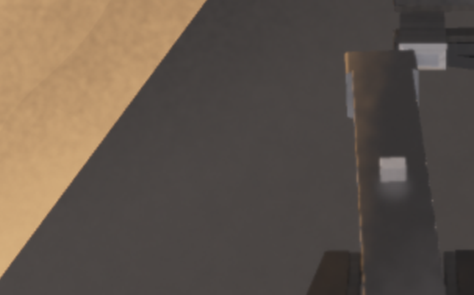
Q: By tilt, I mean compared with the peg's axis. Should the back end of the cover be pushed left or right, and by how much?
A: Left, 4°
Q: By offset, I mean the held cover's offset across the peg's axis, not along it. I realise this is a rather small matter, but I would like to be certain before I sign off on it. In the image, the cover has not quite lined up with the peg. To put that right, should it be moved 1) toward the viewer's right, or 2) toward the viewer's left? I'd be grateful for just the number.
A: 1
